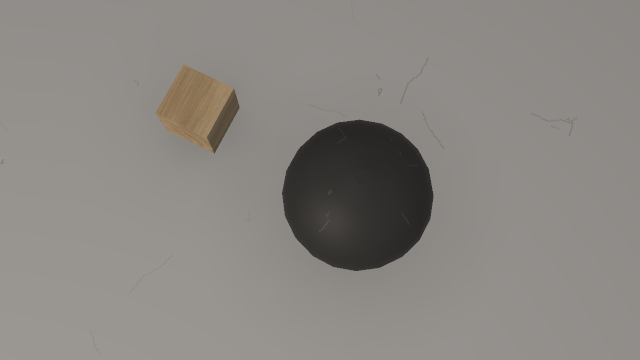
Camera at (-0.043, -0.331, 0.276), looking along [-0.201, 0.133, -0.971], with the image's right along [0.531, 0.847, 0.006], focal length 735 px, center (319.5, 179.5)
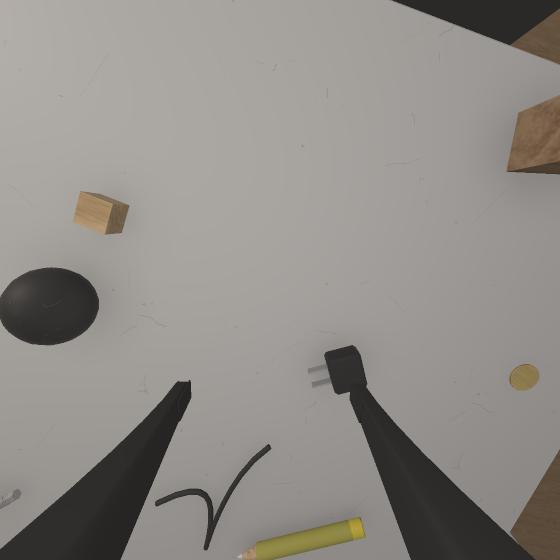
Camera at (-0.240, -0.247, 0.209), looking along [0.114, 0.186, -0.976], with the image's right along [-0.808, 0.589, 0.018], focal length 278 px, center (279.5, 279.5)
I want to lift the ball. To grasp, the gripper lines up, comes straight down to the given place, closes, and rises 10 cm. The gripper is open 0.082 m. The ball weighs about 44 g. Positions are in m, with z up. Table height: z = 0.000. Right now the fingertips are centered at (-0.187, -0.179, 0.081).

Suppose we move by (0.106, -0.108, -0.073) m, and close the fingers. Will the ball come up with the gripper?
Yes
